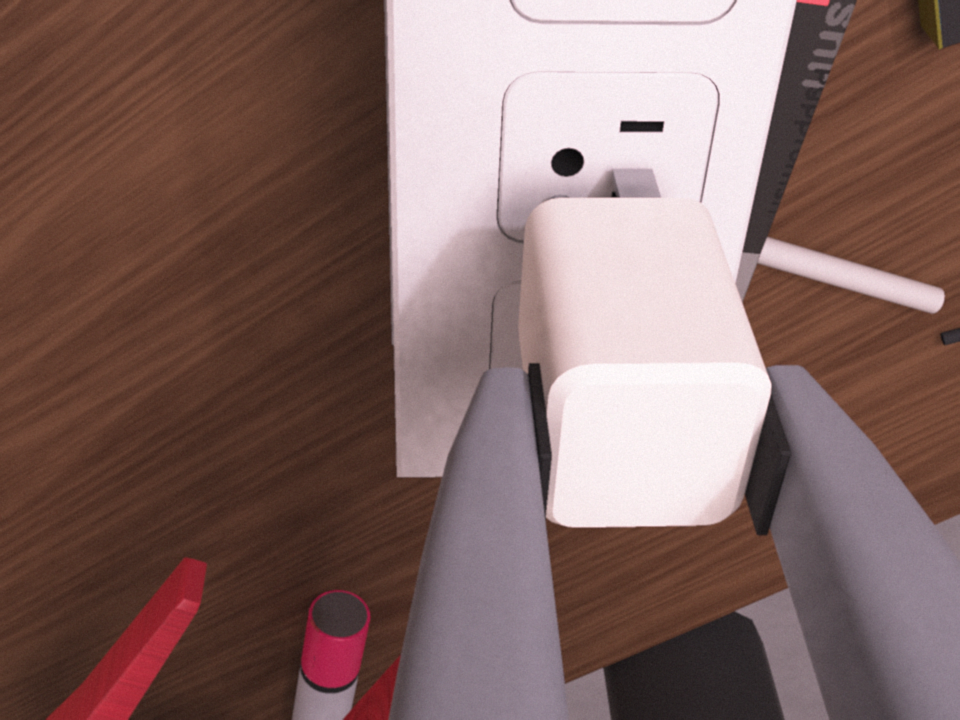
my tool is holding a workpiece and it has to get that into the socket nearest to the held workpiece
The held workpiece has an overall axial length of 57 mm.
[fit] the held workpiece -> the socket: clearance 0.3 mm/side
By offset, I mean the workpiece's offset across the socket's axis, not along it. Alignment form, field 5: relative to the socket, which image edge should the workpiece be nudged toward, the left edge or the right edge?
Right edge
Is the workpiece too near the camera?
No
